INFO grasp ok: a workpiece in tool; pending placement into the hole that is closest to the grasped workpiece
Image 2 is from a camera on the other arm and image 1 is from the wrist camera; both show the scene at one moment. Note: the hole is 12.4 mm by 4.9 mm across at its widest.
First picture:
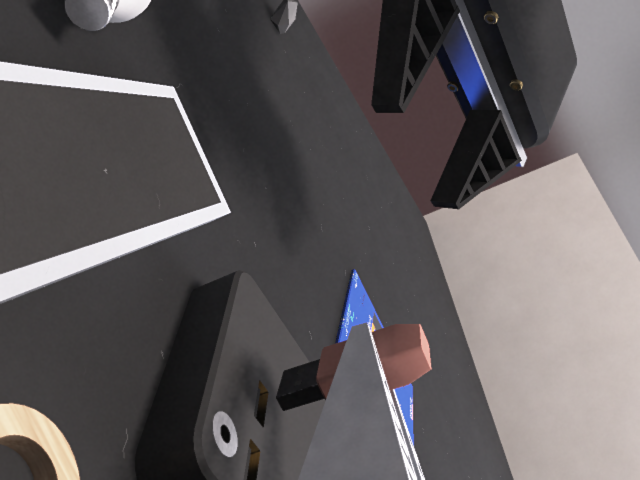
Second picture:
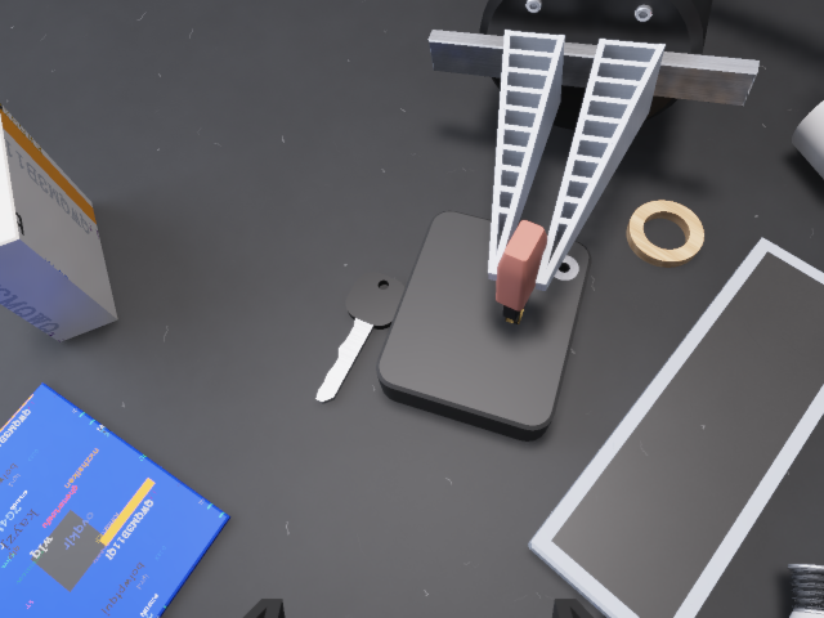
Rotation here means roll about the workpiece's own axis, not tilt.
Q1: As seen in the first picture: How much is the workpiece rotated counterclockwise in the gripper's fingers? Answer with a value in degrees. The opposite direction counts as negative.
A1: -11
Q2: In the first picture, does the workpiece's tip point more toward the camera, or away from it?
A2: away
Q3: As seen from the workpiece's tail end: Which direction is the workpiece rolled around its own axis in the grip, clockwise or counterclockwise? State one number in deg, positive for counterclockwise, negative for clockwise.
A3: -11
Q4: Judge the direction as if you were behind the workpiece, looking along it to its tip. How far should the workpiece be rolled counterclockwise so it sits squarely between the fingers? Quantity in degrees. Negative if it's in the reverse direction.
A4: 11
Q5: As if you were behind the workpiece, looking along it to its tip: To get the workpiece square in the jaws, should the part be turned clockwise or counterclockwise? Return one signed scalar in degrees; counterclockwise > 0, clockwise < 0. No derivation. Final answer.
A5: 11
